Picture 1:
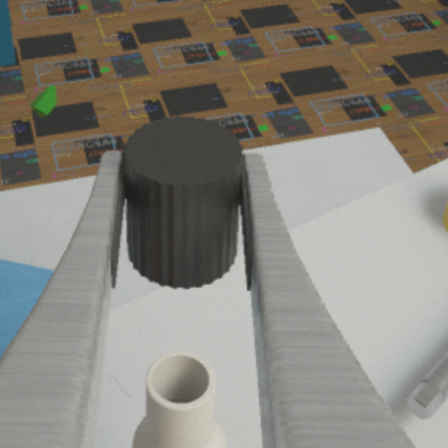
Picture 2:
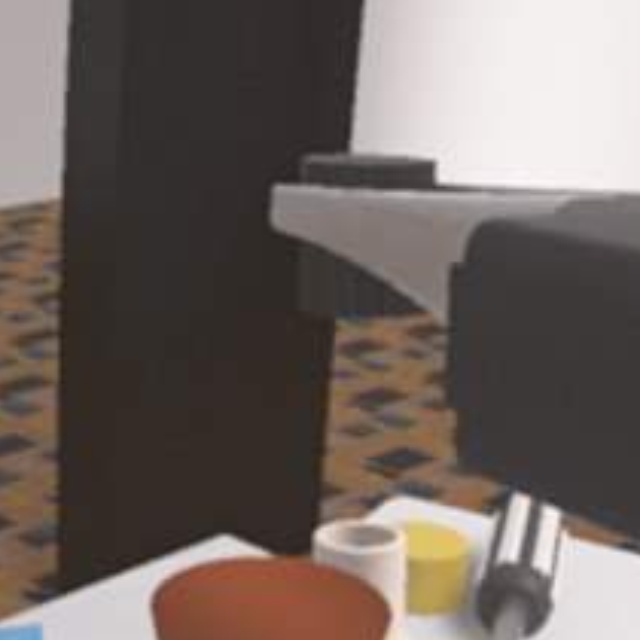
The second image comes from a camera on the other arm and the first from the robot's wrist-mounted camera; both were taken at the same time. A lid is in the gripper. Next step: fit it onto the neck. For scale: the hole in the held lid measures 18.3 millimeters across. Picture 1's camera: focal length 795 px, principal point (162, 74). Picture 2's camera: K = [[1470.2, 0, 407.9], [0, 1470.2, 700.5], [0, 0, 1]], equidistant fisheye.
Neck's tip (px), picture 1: (180, 378)
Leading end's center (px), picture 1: (182, 248)
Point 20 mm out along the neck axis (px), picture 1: (181, 319)
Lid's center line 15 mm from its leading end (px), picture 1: (182, 191)
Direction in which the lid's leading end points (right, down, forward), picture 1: [0.00, 0.86, 0.51]
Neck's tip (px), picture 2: (360, 535)
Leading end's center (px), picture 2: (366, 307)
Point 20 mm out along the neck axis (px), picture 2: (362, 427)
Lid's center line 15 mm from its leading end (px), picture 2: (368, 220)
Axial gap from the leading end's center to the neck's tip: 41.5 mm
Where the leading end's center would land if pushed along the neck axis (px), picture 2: (361, 536)
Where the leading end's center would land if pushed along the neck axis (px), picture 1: (180, 380)
